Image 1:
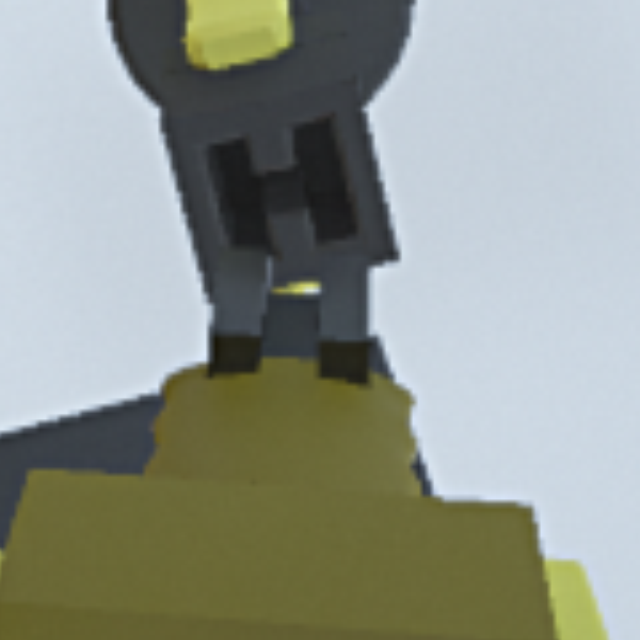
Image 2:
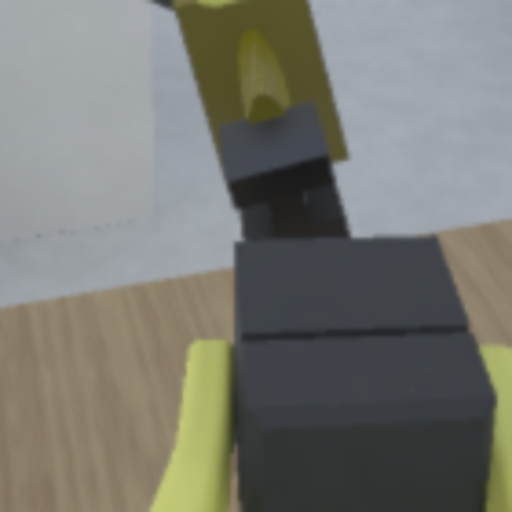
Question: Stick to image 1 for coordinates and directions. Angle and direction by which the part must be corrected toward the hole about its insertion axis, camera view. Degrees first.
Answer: 15° counterclockwise
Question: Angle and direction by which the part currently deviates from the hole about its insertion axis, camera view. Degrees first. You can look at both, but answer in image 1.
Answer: 15° clockwise
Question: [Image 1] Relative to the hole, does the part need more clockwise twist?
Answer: No.
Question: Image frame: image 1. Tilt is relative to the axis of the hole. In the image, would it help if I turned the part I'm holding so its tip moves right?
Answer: No
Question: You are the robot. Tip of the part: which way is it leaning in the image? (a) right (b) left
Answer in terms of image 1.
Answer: a
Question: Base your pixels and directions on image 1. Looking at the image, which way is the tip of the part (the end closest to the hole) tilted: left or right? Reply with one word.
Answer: right
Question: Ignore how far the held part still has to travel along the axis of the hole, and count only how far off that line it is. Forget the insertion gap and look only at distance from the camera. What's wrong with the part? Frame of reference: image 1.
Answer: Too far from the camera.
